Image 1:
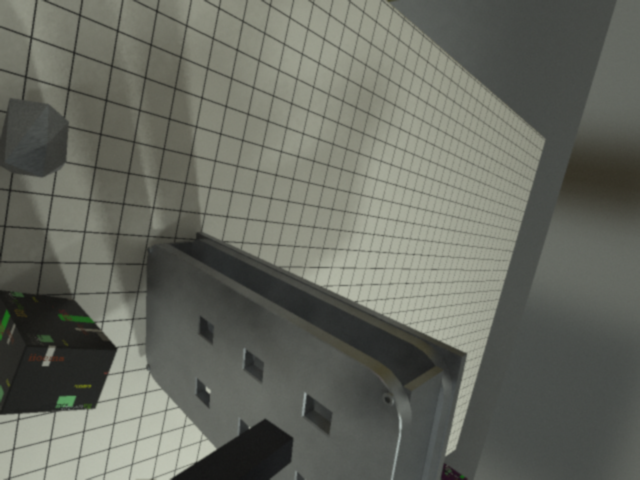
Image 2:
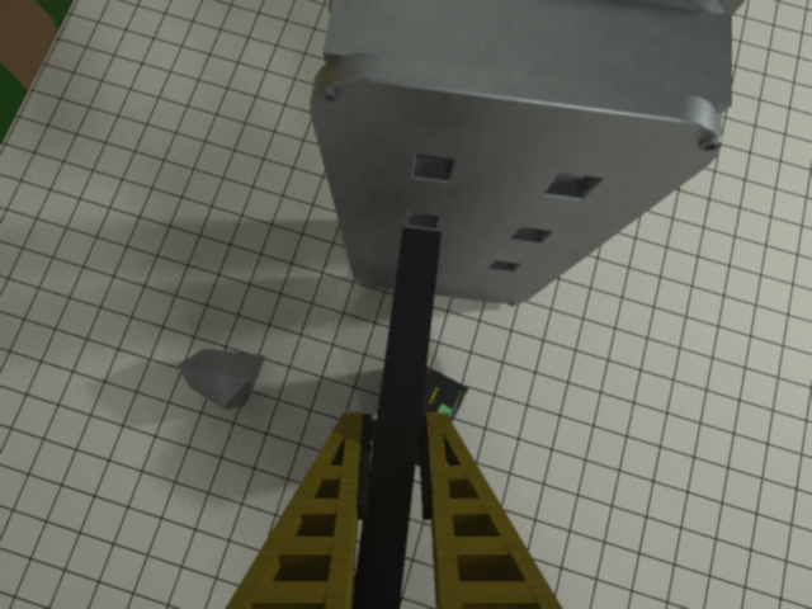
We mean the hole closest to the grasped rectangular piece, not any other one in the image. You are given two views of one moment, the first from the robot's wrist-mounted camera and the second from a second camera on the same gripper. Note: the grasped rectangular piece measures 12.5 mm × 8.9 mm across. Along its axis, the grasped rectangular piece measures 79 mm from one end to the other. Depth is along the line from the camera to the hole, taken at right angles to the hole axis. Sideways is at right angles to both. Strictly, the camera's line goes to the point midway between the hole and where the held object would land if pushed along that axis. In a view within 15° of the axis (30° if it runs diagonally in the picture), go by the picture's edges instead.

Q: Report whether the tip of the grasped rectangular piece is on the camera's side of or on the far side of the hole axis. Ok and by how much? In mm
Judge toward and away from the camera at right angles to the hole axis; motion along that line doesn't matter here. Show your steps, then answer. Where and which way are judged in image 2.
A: Image 2: tip at (420, 239), hole at (433, 169)
Image 1: tip at (279, 438), hole at (316, 414)
Let g be the gap along the axis, d the offset away from image 2's camera, and s the offset to the right in image 2
s ≈ -0.9 mm
In image 2 it looks 16.3 mm out along the axis: 0.9 g + 0.43 d = 16.3
In image 1 it looks 0.9 mm across the axis (down is positive): -0.74 d + 0.67 s = 0.9
Solving: g = 19.1 mm, d = -2.0 mm
So: Camera's side, 2.0 mm

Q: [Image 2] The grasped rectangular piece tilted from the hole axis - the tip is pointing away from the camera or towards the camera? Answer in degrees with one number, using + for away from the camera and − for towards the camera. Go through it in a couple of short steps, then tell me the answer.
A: If it were straight, the grasped rectangular piece would be seen about 72° from end-on
It's seen about 66° from end-on
Its tail end leans 72 - 66 = 6° towards the camera, so its tip points away from the camera
So: 6
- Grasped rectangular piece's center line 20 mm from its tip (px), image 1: (230, 473)
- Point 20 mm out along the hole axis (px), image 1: (273, 438)
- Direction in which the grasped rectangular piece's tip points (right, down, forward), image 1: [0.63, -0.12, 0.77]
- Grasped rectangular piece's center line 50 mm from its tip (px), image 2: (393, 457)
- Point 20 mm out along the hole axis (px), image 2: (423, 245)
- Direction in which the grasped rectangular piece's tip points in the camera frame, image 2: [0.13, -0.94, 0.30]
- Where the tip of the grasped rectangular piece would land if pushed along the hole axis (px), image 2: (430, 165)
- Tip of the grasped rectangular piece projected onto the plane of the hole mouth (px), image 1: (320, 415)
